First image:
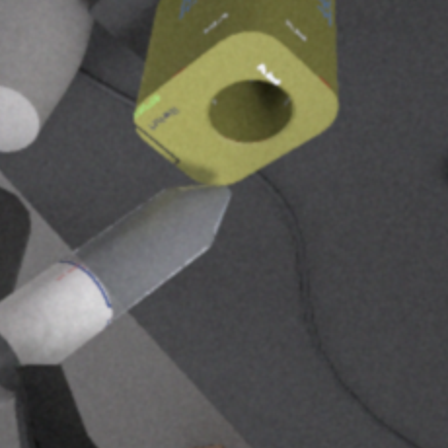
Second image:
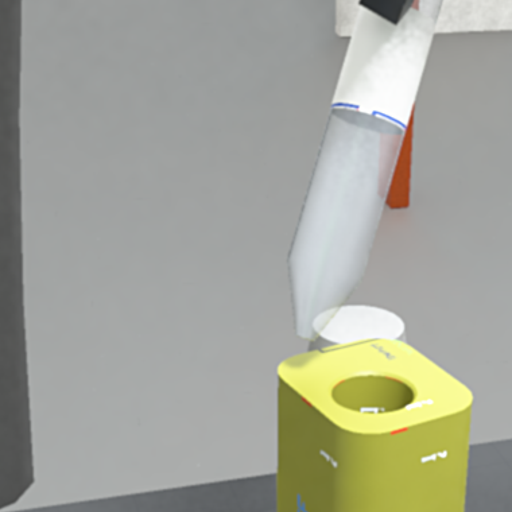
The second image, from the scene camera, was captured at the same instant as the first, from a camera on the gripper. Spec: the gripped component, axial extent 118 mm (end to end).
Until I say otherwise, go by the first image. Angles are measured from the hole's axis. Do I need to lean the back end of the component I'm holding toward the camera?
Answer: No.
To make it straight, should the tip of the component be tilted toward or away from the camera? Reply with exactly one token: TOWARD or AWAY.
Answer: TOWARD
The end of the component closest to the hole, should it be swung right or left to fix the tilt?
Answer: It should be swung left.
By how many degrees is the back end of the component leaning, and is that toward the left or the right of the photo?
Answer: 32°, toward the left.
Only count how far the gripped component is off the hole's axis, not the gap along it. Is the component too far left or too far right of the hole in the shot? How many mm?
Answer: Left, 5.2 mm
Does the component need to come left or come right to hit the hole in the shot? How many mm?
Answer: Right, 5.2 mm
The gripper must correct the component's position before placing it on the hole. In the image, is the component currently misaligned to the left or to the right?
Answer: To the left
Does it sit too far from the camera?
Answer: Yes.
